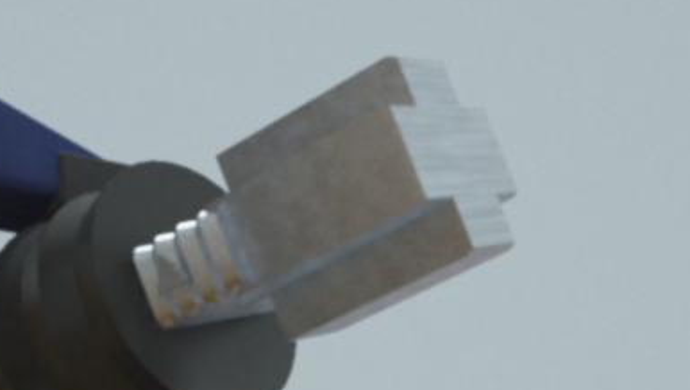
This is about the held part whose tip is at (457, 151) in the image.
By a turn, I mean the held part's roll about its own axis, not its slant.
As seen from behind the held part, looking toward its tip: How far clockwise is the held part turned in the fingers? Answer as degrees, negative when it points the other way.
24

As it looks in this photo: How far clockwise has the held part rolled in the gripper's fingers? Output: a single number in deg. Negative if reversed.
-24
